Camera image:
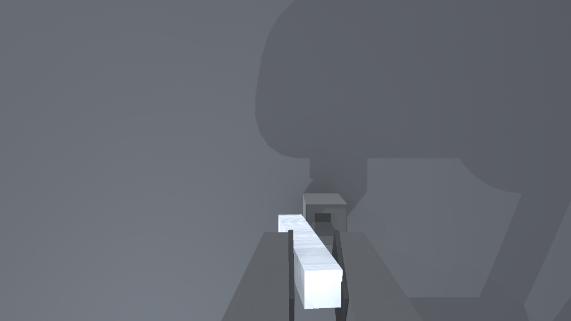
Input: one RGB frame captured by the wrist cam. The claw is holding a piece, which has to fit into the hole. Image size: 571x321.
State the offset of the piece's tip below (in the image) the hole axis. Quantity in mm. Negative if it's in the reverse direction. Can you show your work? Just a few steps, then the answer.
Tip at (290, 226), hole at (326, 224)
Gap along the axis ≈ 2.3 mm
Pushed straight in, it lands at (289, 224)
Its miss has a component of 0.2 px up in the image
Scale that way ≈ 2.8 px/mm
Offset = 0.2 / 2.8 = 0.1 mm
Answer: -0.1

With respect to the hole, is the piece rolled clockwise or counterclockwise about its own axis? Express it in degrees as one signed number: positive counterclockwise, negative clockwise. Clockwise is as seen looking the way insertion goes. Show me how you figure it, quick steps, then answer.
Across its tip, its midline runs from (278, 226) to (301, 225)
Matched to the hole, that would run from (278, 226) to (301, 225)
So it's rolled about 0°
Answer: 0

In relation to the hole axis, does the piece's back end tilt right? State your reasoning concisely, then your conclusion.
Tip at (290, 226)
50 mm back along its center line: (316, 276)
If it were straight, that would be at (292, 276)
The difference has a component of 24.1 px right
At about 4.42 px/mm, that's 24.1 / 4.42 = 5.5 mm
Its back end leans asin(5.5 / 50) = 6° that way, so its tip points left
Answer: Yes

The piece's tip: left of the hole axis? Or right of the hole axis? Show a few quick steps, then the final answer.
Tip at (290, 226), hole at (326, 224)
Gap along the axis ≈ 2.3 mm
Pushed straight in, it lands at (289, 224)
Its miss has a component of 36.6 px left
Scale that way ≈ 2.84 px/mm
Offset = 36.6 / 2.84 = 12.9 mm
Answer: Left

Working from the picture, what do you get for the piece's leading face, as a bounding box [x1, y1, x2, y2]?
[278, 214, 301, 237]

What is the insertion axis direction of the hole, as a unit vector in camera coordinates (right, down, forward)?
[0.00, -0.07, 1.00]

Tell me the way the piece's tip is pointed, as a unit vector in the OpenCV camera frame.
[-0.11, -0.07, 0.99]

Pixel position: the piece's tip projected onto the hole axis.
(327, 226)

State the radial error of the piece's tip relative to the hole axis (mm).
12.9 mm
